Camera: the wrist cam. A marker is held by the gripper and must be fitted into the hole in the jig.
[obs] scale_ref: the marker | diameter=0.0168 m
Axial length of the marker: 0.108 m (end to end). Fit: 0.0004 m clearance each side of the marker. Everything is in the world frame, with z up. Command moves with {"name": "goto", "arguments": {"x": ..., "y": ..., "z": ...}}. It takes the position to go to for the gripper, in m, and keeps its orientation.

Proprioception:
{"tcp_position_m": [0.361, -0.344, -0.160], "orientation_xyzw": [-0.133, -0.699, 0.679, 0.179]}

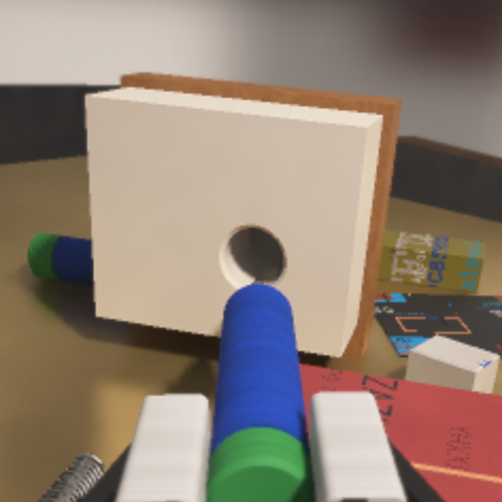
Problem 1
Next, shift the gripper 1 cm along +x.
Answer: {"name": "goto", "arguments": {"x": 0.371, "y": -0.344, "z": -0.160}}

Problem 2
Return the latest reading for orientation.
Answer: [-0.133, -0.699, 0.679, 0.179]
